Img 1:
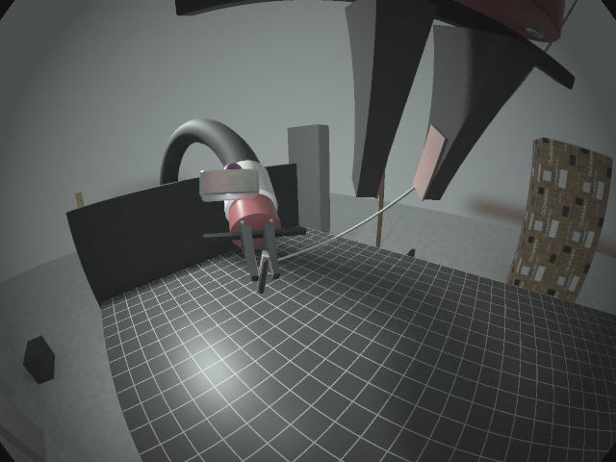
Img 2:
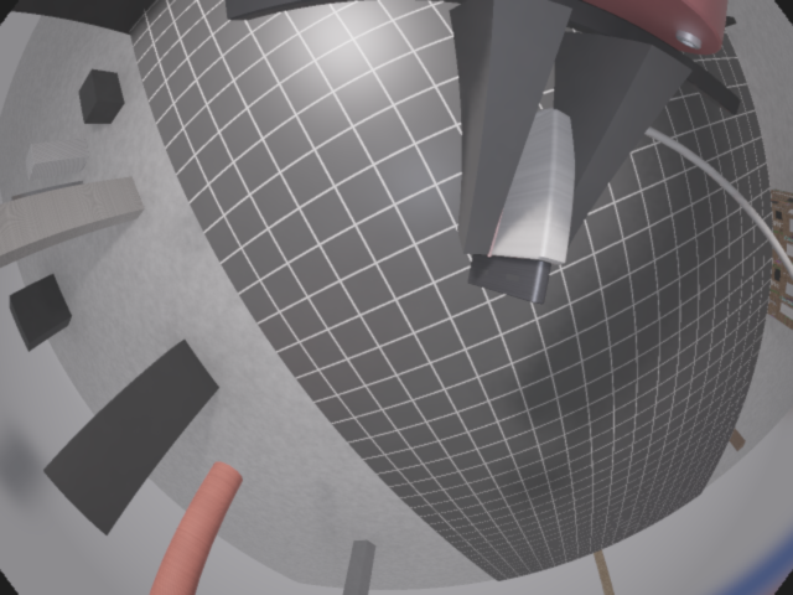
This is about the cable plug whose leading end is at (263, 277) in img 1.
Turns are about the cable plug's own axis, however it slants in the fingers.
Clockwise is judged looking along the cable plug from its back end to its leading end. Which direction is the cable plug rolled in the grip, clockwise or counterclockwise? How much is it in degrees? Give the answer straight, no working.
Counterclockwise, 13°

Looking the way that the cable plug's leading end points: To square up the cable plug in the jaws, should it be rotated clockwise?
Yes

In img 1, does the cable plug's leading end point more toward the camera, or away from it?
Toward

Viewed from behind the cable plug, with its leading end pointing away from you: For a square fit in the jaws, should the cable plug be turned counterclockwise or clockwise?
Clockwise
